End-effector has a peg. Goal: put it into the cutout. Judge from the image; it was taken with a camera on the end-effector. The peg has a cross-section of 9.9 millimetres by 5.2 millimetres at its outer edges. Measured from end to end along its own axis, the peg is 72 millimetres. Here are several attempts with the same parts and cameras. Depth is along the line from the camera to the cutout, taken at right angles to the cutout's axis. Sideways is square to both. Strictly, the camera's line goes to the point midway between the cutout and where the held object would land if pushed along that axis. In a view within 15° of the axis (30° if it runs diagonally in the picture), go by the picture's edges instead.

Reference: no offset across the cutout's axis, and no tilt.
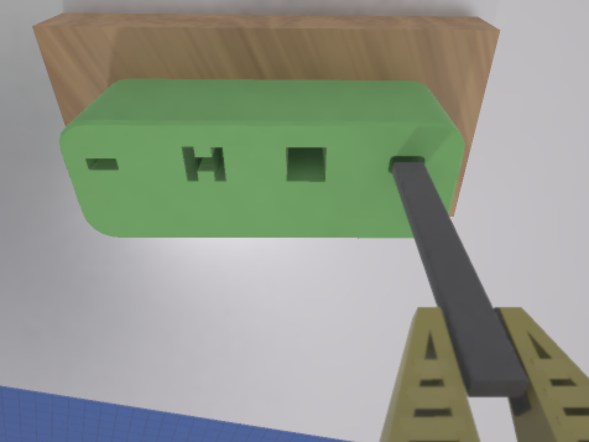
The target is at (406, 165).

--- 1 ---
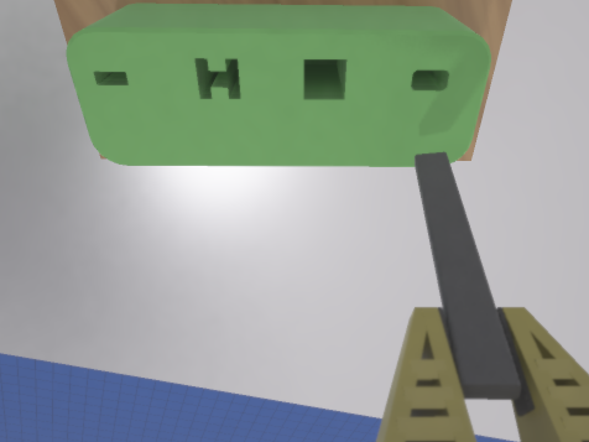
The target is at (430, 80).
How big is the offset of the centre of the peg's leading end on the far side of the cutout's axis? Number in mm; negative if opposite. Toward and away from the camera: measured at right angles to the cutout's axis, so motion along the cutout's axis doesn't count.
+18.1
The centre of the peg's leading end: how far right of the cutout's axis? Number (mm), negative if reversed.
-12.1
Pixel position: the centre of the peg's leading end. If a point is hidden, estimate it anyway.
(430, 160)
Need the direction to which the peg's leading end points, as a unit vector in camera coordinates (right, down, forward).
[0.09, -0.58, 0.81]

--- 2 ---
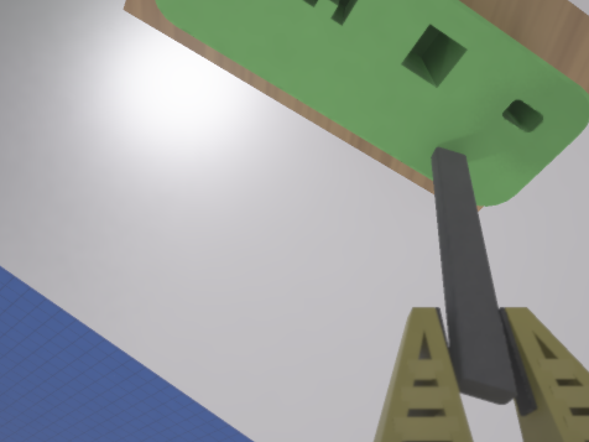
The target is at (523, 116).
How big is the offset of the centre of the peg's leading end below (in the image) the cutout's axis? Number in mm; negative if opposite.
+13.8
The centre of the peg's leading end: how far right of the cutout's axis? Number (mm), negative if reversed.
-19.5
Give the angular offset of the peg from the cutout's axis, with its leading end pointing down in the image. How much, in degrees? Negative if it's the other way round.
-8
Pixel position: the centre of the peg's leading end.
(448, 157)
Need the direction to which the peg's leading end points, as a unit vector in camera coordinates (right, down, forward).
[0.17, -0.60, 0.78]

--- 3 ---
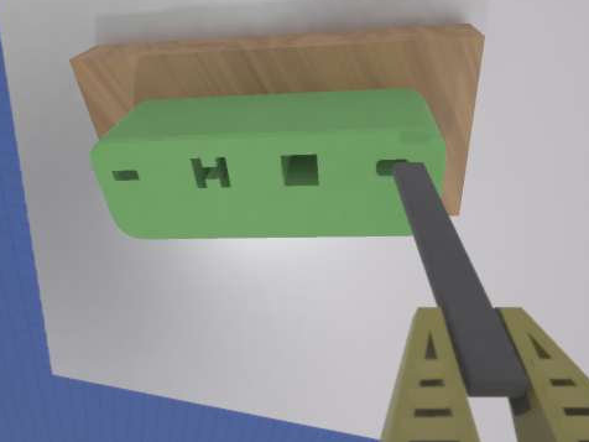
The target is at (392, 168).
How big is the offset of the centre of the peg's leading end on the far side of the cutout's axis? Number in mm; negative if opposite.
-5.0
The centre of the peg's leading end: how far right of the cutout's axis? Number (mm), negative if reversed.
+4.9
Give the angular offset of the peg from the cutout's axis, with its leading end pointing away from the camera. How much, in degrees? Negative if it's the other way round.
-2
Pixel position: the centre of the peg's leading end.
(408, 169)
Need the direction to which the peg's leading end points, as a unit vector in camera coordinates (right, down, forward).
[-0.01, -0.53, 0.85]

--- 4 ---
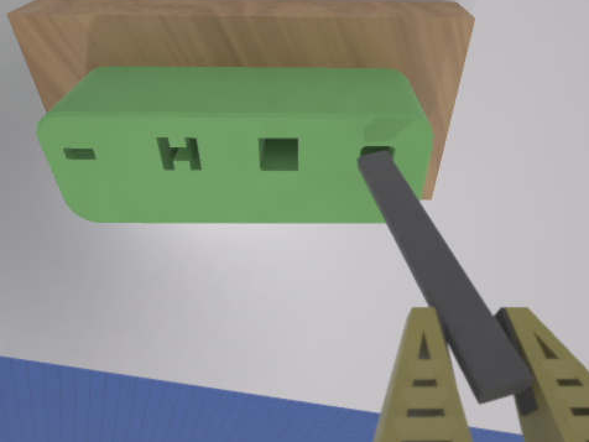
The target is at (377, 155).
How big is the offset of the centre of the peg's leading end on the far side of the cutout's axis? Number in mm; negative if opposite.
-4.2
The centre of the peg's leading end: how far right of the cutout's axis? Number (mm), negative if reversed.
-1.8
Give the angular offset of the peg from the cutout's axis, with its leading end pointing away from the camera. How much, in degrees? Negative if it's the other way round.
-4
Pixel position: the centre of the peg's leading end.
(372, 160)
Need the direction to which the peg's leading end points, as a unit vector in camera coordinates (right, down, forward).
[-0.20, -0.58, 0.79]
